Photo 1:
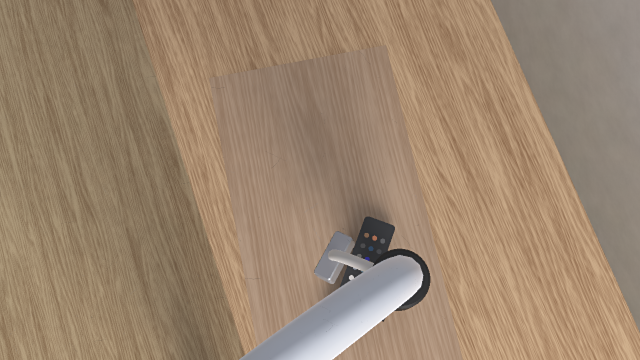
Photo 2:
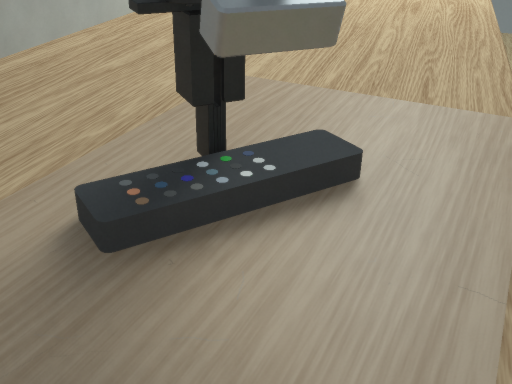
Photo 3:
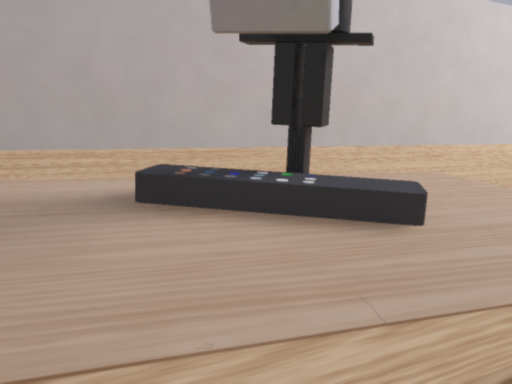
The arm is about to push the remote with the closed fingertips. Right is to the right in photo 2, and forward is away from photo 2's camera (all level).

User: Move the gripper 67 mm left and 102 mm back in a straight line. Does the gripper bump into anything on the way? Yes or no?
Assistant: Yes
